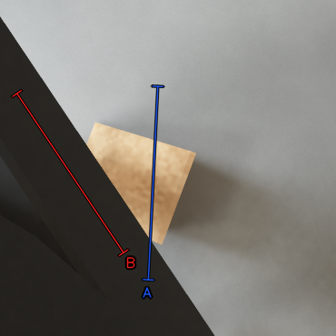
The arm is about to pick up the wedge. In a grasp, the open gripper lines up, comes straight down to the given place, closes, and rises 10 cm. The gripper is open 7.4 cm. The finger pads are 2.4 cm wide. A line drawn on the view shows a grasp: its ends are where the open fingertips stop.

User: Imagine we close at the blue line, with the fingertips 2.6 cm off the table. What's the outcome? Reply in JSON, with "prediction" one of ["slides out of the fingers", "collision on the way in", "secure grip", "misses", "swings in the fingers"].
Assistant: {"prediction": "secure grip"}
